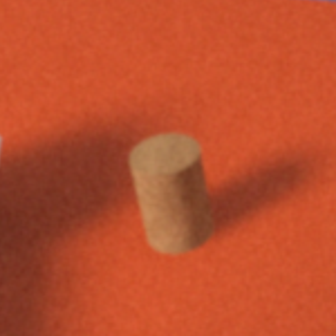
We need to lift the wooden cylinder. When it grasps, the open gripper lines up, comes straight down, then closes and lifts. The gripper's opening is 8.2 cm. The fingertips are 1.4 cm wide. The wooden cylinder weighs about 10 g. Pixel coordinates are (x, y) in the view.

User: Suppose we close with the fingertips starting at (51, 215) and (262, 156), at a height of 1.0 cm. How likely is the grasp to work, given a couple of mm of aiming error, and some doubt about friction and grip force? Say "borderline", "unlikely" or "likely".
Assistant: borderline
